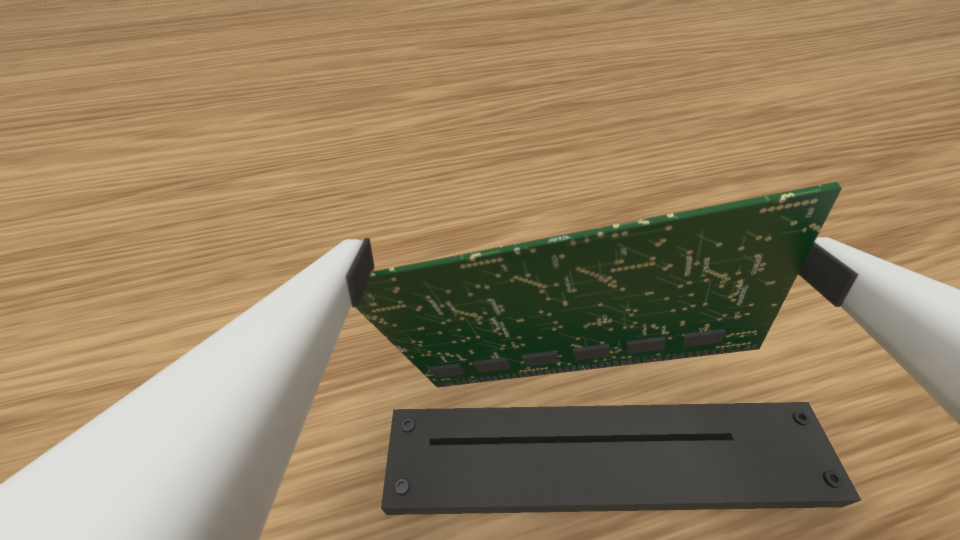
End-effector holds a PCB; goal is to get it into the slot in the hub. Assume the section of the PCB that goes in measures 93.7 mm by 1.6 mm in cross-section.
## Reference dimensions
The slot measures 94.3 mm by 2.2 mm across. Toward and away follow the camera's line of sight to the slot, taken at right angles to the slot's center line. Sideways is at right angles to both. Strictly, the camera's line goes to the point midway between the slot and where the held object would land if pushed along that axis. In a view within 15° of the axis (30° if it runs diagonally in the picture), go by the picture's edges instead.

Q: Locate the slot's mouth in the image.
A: (580, 439)
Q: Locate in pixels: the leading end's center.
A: (584, 367)
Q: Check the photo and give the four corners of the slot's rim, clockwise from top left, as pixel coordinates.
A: (435, 438), (725, 433), (728, 440), (435, 445)
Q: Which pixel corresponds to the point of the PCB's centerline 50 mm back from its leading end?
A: (560, 273)
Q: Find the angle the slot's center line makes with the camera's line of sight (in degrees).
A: 22°
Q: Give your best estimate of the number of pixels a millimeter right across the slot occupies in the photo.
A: 3.4
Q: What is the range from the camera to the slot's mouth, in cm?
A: 14.5 cm
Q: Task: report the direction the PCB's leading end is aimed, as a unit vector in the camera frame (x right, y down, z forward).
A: [0.29, 0.57, 0.77]
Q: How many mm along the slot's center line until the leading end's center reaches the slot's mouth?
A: 19.5 mm
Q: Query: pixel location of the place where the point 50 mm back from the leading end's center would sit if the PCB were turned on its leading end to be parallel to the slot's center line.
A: (625, 253)
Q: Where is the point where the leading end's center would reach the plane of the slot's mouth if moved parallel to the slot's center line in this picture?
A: (574, 395)
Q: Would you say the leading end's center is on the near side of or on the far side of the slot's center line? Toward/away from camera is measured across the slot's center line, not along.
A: far side
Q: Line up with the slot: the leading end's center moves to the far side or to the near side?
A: near side
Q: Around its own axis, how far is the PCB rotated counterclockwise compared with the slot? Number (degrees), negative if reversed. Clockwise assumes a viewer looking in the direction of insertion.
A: -1
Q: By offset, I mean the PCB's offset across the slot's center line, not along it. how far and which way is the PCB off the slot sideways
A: 7.0 mm left
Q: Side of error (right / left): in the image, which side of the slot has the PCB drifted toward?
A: Left
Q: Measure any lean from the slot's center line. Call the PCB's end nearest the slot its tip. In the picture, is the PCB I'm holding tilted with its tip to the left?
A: No
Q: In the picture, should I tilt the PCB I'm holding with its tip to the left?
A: Yes
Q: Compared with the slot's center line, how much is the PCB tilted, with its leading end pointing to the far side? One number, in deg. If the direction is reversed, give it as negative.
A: 11
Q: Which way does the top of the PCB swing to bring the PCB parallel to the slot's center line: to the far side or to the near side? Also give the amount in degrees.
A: far side, 11°
